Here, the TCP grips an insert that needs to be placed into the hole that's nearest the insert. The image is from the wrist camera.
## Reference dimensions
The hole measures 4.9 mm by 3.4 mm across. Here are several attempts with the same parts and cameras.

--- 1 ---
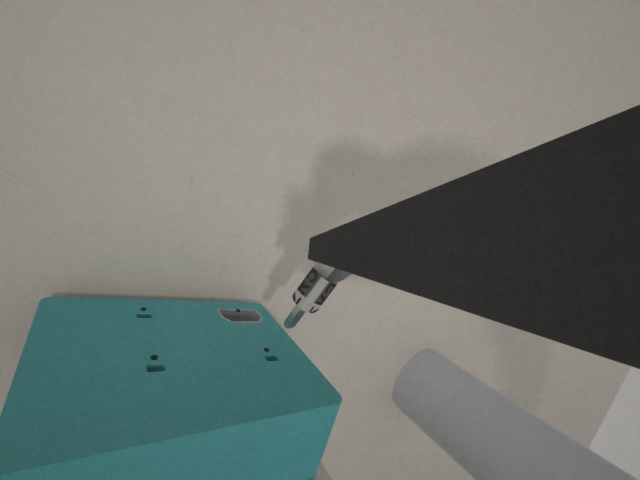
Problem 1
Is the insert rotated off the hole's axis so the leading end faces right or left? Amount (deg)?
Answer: 18.8° left

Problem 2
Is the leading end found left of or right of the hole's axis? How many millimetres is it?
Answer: 2.1 mm right

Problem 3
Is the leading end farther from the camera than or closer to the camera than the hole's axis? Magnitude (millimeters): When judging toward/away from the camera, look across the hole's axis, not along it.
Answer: 7.2 mm farther
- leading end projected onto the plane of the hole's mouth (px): (280, 349)

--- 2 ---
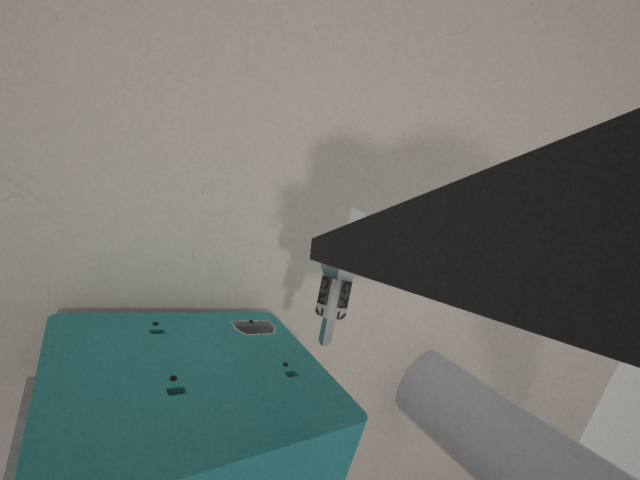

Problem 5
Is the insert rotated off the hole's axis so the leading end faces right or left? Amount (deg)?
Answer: 6.4° right

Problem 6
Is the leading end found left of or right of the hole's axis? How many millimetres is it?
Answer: 7.9 mm right

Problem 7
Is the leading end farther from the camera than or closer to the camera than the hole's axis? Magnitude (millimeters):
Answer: 7.2 mm farther
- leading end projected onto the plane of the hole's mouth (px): (315, 370)

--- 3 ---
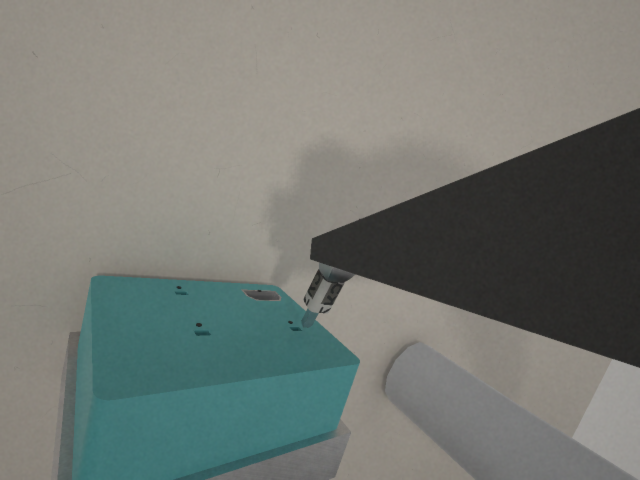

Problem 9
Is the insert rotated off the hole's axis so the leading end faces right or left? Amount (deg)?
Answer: 8.6° left

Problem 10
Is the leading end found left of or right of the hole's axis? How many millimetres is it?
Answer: 3.3 mm right

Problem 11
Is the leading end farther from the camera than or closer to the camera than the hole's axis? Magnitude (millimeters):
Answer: 1.5 mm closer
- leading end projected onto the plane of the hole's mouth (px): (303, 332)

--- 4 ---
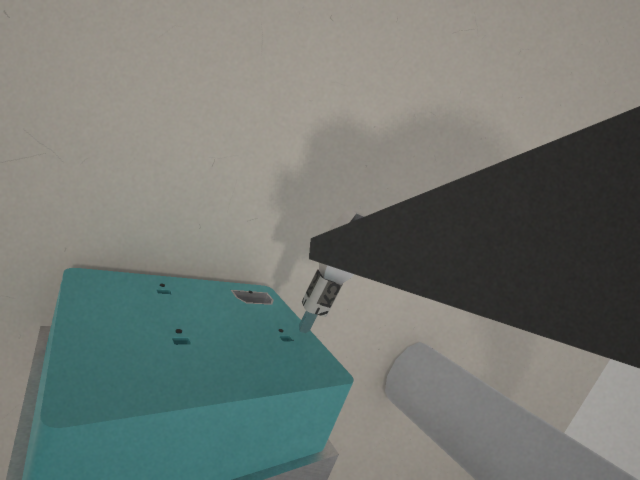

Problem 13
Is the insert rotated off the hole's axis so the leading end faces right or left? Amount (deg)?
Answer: 4.9° left

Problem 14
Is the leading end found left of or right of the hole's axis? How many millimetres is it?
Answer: 4.8 mm right

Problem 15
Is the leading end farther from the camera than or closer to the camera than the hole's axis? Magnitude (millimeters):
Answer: 4.7 mm farther
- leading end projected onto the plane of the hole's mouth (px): (300, 337)
